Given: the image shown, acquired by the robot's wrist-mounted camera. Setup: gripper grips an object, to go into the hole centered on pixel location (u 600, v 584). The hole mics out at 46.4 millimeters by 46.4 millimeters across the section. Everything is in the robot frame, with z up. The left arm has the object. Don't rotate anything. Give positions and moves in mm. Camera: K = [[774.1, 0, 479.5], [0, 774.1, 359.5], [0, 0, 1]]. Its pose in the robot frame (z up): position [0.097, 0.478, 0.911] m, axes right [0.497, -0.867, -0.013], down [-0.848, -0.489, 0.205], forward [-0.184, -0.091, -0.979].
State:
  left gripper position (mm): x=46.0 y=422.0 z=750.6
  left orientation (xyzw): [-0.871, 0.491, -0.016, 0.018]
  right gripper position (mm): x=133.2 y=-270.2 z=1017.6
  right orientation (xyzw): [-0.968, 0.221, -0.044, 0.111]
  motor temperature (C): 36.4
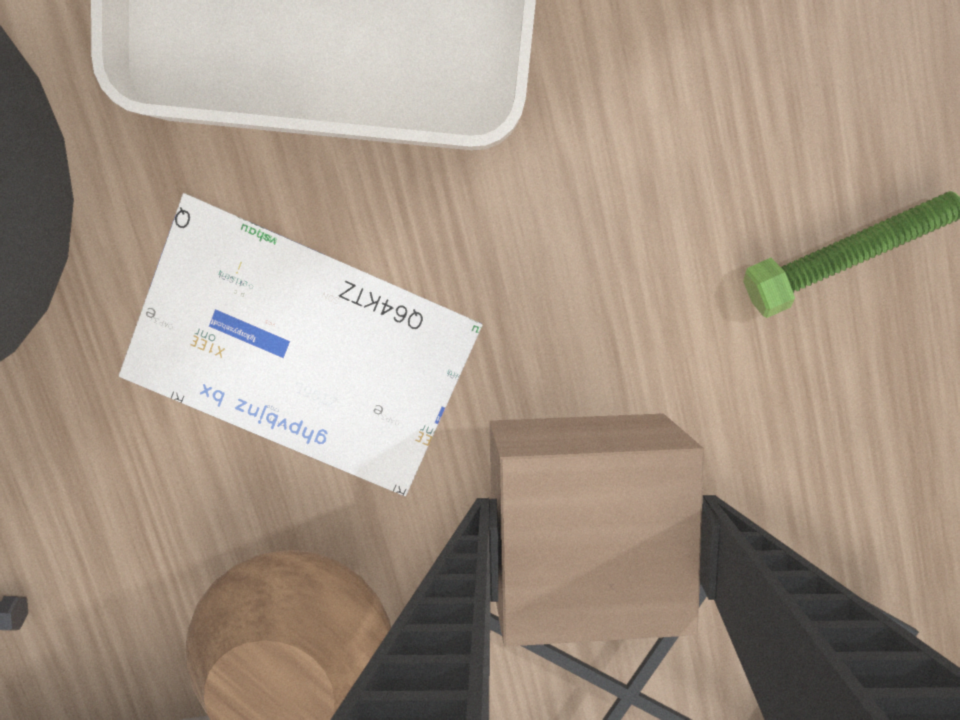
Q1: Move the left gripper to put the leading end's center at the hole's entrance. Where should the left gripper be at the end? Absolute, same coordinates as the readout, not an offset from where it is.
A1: x=25.2 y=400.5 z=739.1
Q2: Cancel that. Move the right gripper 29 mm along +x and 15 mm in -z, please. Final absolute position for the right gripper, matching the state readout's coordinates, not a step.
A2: x=162.2 y=-270.2 z=1002.6
